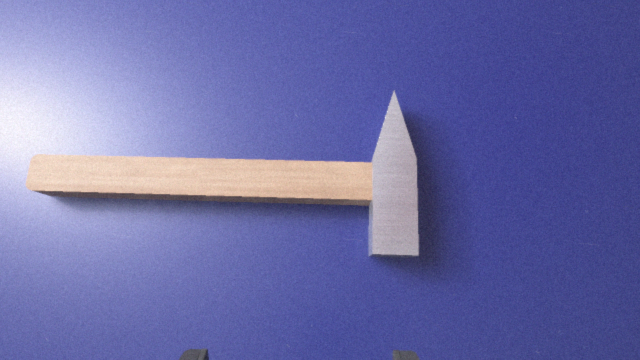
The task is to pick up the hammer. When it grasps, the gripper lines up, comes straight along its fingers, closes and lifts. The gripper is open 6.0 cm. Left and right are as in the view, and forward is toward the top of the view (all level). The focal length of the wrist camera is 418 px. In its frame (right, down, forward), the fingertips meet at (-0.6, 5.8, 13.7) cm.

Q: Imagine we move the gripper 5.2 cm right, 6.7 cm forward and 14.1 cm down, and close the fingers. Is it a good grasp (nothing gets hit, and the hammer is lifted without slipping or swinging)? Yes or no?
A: Yes
